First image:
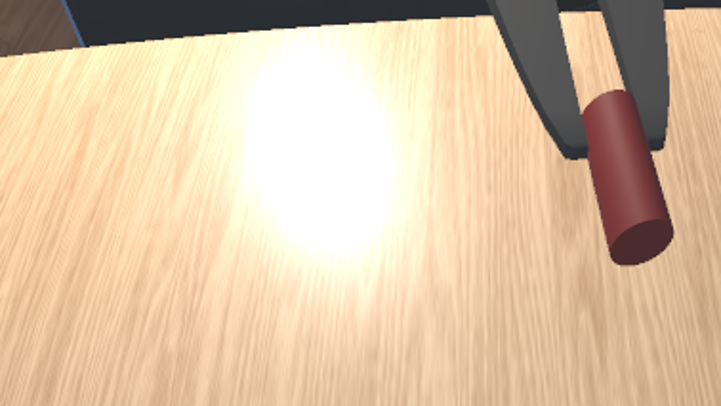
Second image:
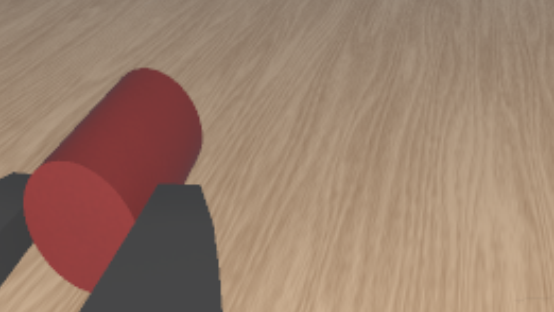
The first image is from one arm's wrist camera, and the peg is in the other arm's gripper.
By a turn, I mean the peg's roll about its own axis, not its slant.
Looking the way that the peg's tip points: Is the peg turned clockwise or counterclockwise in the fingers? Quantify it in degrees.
counterclockwise, 21°
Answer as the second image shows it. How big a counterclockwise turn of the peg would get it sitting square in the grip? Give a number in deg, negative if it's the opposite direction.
-21
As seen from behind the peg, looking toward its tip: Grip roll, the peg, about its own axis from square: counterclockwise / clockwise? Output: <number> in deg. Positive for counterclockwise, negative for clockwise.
21
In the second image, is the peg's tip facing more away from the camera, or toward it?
away
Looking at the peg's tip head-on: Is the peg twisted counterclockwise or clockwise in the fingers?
clockwise
